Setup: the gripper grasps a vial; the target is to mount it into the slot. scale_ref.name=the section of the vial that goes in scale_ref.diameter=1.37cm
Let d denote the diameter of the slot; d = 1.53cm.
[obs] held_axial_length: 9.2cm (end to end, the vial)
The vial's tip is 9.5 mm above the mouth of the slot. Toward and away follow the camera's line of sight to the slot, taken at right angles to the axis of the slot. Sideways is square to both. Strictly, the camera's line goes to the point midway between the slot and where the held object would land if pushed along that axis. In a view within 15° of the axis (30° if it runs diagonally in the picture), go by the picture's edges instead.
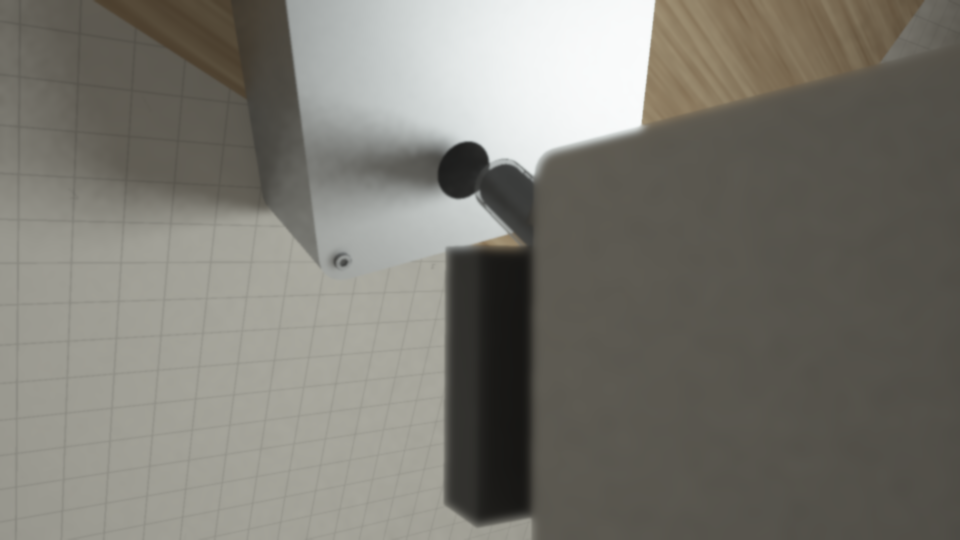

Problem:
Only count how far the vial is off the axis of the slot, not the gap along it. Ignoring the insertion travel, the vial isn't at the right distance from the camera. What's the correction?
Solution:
Bring it closer to the camera.
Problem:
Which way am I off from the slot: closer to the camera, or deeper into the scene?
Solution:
Deeper into the scene.
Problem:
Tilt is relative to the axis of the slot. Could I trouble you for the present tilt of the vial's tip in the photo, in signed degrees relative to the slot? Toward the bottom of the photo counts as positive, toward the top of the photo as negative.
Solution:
-6.9°
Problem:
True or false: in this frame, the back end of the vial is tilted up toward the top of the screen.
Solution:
False
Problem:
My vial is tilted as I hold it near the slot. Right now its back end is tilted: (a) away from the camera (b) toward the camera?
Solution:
b
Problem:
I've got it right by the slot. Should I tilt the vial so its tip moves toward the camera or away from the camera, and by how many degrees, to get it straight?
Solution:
Tip toward the camera, 4.3°
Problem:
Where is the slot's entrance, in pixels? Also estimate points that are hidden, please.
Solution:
(464, 170)
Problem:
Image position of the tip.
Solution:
(498, 183)
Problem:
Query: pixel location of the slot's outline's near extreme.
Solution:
(442, 157)
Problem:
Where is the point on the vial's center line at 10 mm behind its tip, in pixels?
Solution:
(516, 200)
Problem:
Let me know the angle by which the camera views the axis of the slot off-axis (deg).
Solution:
36.4
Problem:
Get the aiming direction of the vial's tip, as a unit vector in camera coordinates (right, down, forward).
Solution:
[-0.40, -0.49, 0.78]
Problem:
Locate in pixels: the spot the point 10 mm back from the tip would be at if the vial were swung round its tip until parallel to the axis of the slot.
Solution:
(521, 197)
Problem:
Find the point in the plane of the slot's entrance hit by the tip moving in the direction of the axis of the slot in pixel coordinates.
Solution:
(478, 171)
